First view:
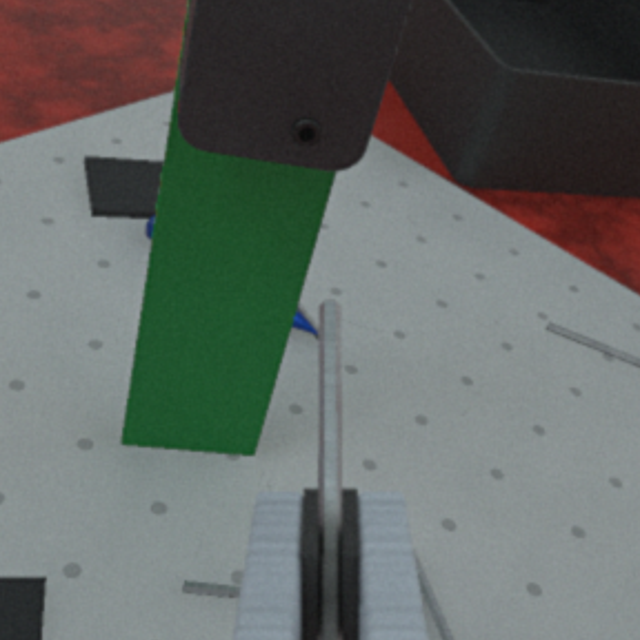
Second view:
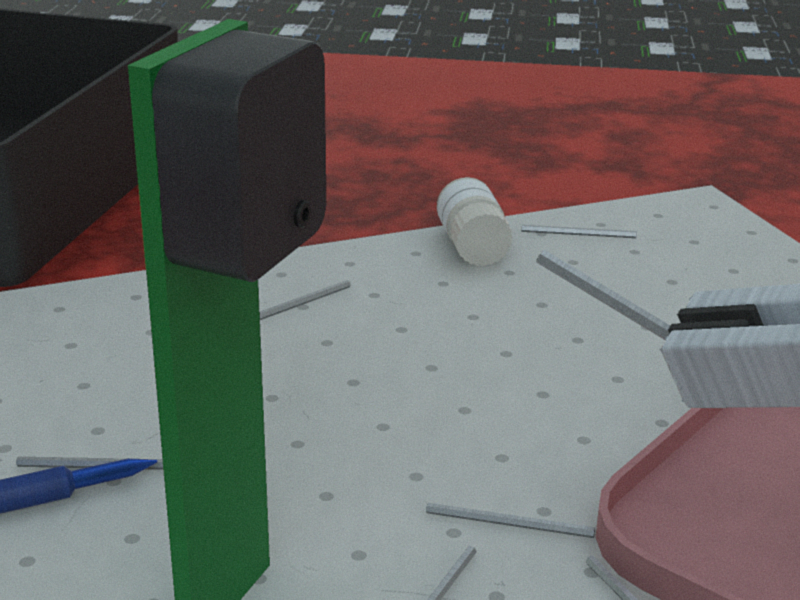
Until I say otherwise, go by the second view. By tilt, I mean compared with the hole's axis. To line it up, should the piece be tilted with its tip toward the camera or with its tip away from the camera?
Tilt it 10° with its tip away from the camera.
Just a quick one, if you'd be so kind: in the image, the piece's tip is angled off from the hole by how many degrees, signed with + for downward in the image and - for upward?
-19°
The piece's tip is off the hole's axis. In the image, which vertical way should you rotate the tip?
Down
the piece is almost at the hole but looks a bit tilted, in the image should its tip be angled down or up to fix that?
its tip should be angled down.
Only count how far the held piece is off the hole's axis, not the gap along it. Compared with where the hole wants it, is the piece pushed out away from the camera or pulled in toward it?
Pulled in
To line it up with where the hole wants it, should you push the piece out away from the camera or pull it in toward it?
Push out
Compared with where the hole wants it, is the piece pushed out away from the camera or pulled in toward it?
Pulled in
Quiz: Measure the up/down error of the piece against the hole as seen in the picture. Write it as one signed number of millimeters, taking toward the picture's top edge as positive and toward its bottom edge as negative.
+1.6 mm
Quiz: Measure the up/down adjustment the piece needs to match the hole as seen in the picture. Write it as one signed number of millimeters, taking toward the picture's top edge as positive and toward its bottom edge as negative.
-1.6 mm
